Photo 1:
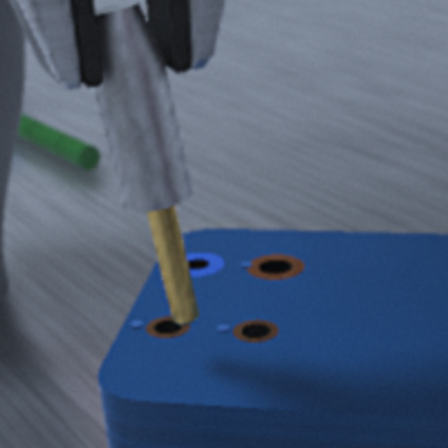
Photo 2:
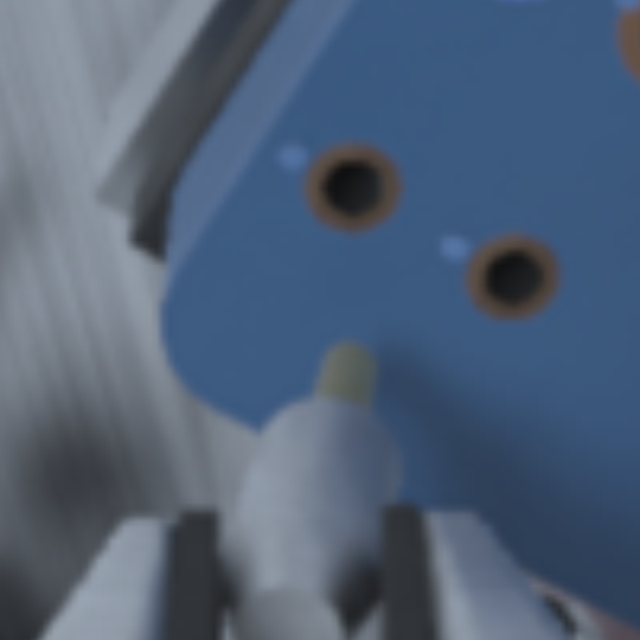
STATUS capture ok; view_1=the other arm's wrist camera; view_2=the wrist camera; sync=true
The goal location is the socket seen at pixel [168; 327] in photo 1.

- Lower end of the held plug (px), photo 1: [187, 320]
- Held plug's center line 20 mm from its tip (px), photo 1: [155, 184]
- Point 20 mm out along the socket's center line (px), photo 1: [156, 204]
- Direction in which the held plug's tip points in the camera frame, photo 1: [0.20, 0.81, 0.54]
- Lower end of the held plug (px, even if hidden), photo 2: [350, 365]
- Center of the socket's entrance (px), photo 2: [352, 187]
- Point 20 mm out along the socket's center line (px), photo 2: [361, 310]
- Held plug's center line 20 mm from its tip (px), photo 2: [324, 478]
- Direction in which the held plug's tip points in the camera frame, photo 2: [0.15, -0.24, 0.96]
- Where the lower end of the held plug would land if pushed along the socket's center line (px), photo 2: [348, 323]
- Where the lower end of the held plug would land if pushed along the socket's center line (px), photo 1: [190, 360]
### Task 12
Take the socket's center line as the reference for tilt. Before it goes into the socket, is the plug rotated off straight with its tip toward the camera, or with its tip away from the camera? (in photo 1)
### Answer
It's rotated with its tip toward the camera.
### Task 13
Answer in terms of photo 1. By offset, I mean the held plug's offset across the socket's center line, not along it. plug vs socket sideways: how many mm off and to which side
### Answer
3 mm, right
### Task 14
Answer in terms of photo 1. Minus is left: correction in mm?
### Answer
-3 mm
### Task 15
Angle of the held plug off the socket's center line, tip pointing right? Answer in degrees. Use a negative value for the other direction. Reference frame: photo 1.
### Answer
+8.0
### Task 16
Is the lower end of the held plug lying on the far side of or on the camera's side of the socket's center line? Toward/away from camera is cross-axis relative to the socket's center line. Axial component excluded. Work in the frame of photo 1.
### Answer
Camera's side
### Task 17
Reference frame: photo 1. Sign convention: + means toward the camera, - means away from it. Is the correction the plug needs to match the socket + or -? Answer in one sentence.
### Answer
The correction is -.
